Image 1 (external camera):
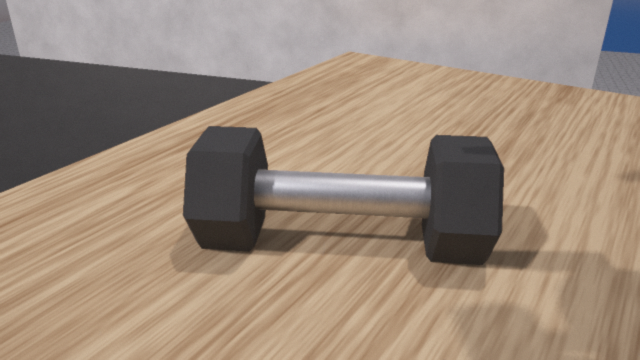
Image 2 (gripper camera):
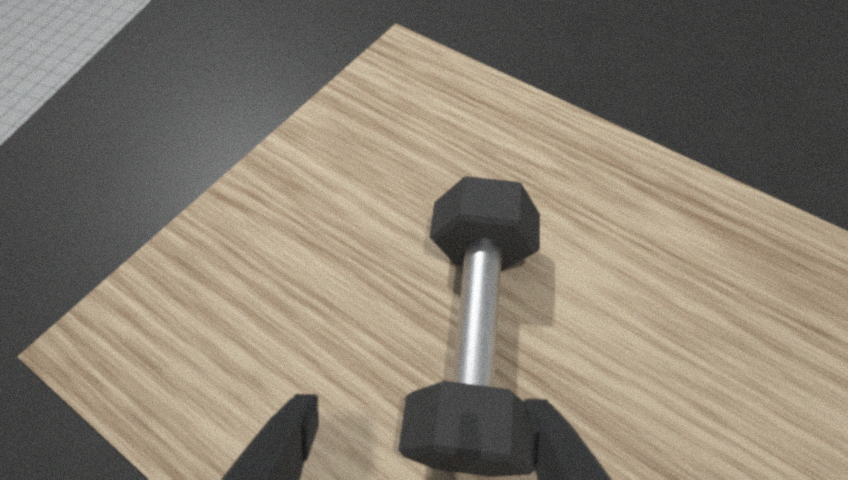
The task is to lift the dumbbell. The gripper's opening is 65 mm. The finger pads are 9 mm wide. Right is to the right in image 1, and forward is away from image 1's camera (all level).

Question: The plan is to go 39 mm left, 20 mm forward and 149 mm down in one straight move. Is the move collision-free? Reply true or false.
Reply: false
